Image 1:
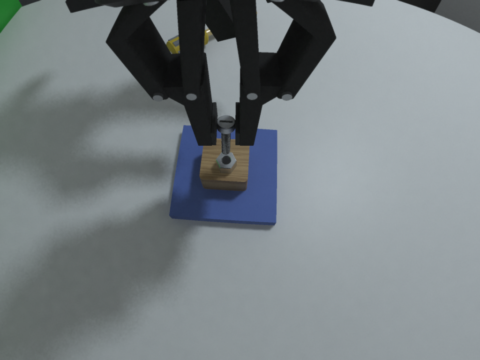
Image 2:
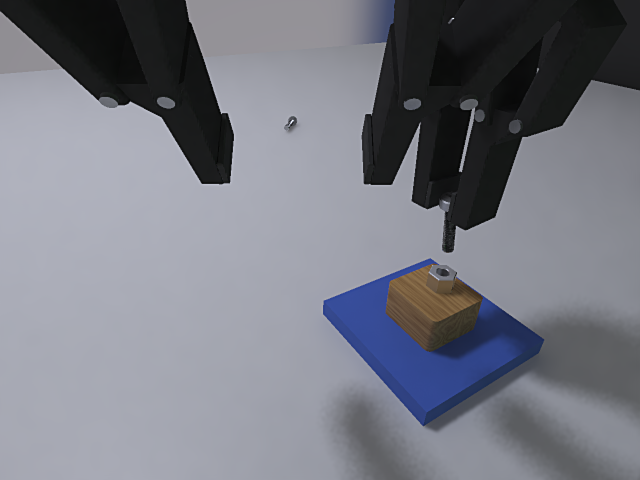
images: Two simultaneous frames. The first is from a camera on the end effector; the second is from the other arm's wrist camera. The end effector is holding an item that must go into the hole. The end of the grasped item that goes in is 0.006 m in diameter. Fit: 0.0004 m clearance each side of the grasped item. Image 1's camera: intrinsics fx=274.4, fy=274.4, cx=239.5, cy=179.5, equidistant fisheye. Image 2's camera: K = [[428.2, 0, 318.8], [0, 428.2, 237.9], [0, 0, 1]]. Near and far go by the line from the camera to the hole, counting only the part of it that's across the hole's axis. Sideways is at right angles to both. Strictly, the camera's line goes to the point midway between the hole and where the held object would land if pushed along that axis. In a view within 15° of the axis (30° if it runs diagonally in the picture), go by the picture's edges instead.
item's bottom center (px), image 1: [225, 151]
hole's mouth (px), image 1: [226, 159]
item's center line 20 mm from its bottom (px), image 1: [225, 133]
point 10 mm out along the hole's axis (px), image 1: [225, 153]
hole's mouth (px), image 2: [443, 272]
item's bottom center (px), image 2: [447, 249]
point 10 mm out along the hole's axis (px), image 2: [446, 256]
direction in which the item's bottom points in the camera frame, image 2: [0.11, 0.81, 0.58]
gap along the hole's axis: 14.0 mm
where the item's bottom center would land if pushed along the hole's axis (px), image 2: [442, 271]
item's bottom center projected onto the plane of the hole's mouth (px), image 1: [226, 160]
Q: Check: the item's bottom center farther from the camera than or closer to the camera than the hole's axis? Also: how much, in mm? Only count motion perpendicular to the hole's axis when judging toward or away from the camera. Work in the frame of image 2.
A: 0.3 mm farther
